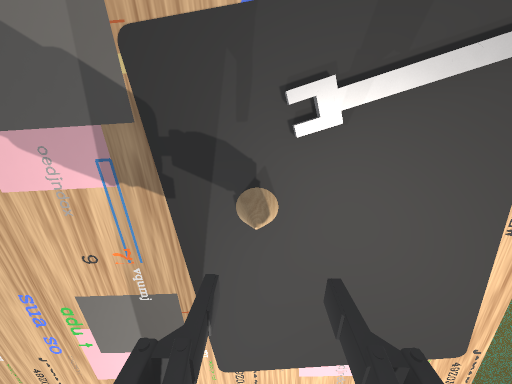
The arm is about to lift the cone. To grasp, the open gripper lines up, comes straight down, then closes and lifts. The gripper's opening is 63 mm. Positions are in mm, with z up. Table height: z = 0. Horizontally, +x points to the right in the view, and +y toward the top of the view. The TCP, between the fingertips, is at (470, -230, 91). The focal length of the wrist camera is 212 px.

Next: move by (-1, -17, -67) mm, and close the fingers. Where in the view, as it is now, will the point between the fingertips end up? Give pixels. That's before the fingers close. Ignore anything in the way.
(266, 245)

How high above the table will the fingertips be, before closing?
24 mm

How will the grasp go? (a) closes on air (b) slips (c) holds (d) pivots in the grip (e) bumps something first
a

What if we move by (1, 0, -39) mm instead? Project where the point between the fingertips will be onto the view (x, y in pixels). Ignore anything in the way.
(271, 248)

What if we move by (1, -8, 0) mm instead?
(274, 298)

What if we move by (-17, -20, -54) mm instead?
(248, 257)

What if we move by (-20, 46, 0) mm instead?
(236, 219)
